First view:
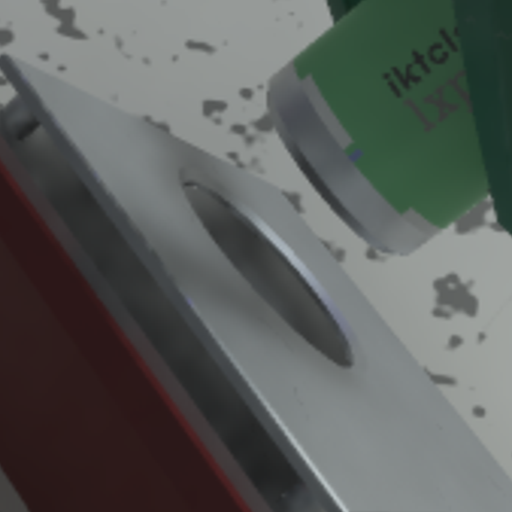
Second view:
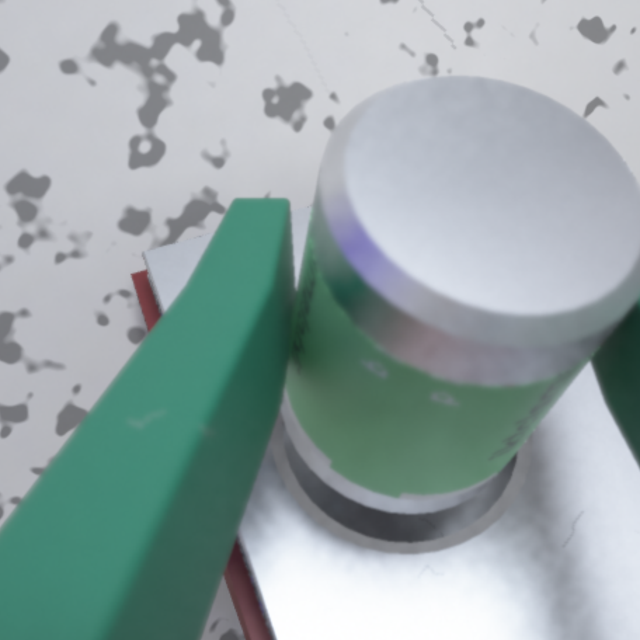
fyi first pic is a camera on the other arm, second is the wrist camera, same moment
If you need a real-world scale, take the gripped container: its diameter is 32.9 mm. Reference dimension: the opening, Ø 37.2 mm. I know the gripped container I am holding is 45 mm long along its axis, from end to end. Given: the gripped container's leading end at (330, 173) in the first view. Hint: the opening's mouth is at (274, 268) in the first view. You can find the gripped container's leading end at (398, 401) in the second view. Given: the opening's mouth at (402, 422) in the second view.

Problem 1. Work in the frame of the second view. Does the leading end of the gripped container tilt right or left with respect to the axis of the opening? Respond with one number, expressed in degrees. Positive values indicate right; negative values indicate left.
-5.8
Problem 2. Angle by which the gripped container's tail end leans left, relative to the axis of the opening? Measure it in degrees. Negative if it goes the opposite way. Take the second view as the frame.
-5.8
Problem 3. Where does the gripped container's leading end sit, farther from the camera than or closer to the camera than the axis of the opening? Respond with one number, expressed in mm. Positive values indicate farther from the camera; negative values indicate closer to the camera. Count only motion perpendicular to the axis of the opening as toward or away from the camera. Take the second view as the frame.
-4.9
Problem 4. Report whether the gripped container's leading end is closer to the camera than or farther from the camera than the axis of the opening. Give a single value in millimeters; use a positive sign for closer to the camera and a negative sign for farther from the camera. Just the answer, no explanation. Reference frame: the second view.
4.9
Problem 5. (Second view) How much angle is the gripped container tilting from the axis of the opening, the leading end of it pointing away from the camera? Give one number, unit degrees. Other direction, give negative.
-1.4
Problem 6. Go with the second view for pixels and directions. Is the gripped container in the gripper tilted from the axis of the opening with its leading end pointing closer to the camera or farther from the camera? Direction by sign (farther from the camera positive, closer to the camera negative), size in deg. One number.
-1.4
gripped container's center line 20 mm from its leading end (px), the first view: (439, 87)
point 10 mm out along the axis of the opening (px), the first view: (323, 223)
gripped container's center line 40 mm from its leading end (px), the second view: (481, 219)
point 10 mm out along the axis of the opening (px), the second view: (409, 392)
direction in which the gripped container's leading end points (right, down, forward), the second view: [-0.19, 0.55, 0.82]
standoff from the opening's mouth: 15.9 mm
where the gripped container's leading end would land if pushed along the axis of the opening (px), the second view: (387, 449)
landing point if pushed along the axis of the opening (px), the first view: (251, 245)
